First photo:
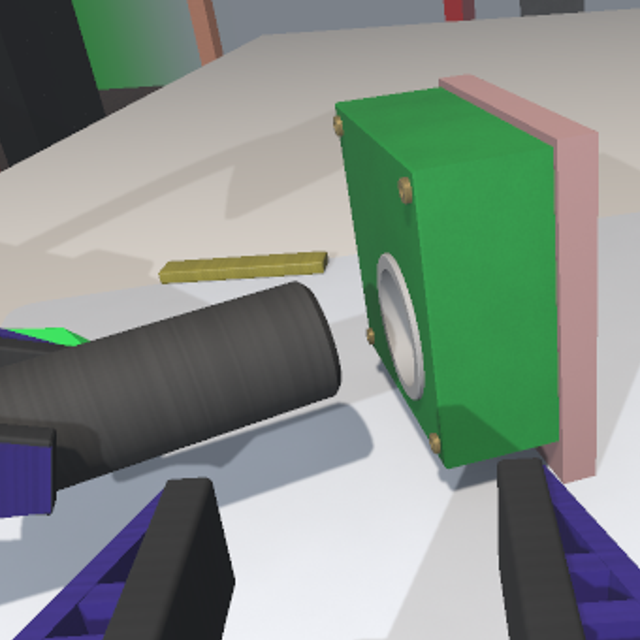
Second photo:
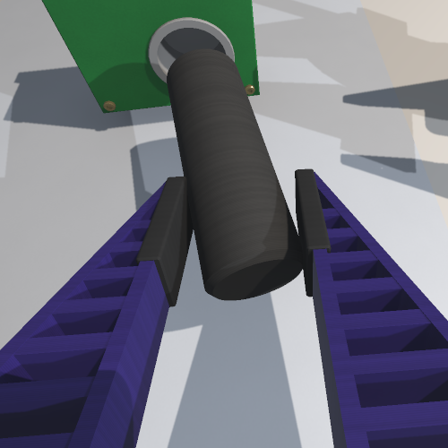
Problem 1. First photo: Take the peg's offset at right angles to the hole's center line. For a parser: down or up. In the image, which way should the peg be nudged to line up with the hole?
down

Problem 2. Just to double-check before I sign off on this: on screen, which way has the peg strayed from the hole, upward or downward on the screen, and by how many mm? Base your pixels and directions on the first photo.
Upward, 2.0 mm

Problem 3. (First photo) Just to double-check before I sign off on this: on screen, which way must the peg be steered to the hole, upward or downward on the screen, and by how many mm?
Downward, 2.0 mm

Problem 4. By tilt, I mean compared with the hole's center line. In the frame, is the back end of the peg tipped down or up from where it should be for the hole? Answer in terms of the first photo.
down

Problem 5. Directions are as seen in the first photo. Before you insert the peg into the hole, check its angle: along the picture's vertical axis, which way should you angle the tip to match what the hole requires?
Down

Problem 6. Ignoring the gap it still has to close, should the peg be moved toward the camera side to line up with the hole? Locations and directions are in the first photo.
No

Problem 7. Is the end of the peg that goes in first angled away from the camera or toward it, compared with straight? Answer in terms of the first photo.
away

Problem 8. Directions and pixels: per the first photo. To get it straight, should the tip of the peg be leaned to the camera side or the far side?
Lean it 6° to the camera side.

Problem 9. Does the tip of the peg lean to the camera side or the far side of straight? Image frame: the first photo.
It leans to the far side, by 6°.
